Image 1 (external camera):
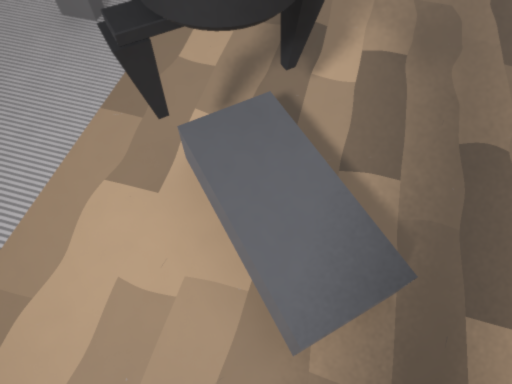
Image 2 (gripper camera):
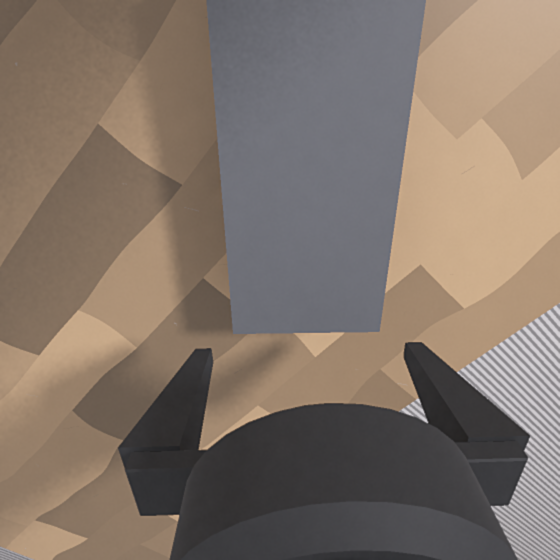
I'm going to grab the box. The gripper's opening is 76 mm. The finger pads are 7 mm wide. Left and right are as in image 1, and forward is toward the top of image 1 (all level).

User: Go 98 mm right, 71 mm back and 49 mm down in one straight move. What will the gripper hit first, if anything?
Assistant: The box
